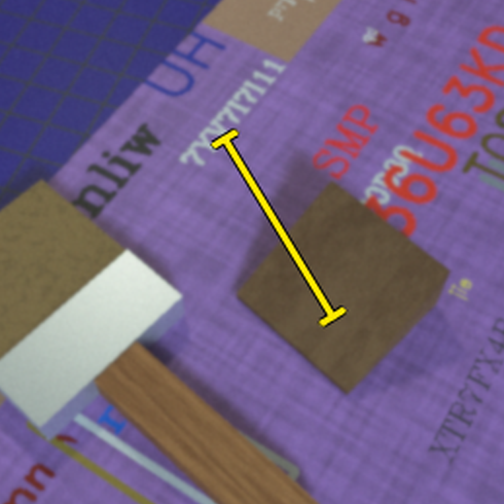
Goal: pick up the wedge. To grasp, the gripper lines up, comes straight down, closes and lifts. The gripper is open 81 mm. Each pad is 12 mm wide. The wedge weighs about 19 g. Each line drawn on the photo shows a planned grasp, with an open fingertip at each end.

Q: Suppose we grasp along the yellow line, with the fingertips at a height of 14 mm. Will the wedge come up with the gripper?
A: No.
